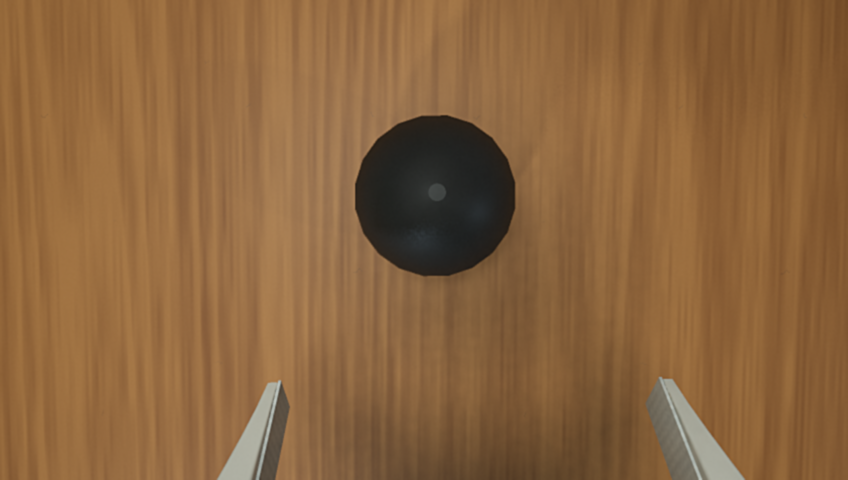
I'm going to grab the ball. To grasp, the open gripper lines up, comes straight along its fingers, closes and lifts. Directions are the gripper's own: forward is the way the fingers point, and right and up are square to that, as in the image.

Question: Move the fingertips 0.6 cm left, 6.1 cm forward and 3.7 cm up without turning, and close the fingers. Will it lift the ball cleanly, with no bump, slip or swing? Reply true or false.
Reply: false

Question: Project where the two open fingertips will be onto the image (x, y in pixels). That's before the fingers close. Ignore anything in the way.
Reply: (282, 118) and (595, 115)

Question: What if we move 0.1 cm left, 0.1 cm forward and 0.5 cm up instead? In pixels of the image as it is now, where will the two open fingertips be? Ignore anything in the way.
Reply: (279, 379) and (653, 375)

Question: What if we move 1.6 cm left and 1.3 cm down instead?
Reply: (230, 422) and (571, 419)

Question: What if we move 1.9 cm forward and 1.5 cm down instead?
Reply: (308, 362) and (614, 359)

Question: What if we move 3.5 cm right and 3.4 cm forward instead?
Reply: (434, 283) and (736, 280)

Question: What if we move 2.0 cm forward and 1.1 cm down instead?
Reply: (307, 351) and (616, 348)

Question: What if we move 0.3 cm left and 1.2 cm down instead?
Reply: (283, 420) and (626, 417)

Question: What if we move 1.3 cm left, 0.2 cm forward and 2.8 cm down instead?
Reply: (259, 443) and (573, 440)
